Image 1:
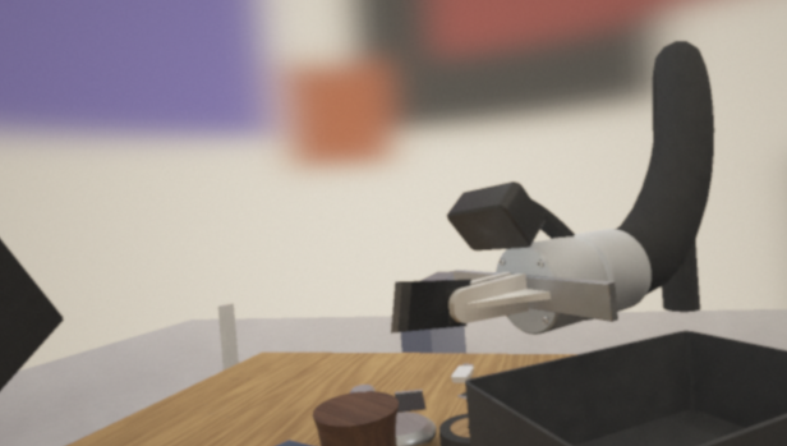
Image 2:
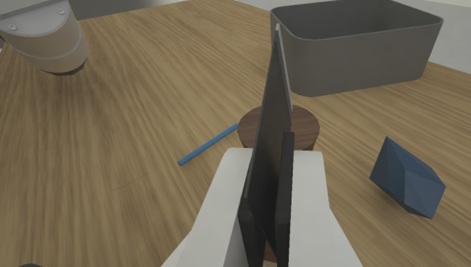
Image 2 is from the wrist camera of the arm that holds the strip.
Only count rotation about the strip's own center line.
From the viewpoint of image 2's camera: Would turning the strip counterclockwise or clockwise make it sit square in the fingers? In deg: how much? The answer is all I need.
8 degrees clockwise

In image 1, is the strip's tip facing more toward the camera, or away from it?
toward

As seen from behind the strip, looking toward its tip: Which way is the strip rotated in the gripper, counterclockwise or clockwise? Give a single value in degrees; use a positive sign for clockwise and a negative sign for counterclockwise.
-8

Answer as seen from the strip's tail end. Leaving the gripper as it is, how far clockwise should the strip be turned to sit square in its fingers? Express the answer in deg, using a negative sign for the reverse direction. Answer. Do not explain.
8

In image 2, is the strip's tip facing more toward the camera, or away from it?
away
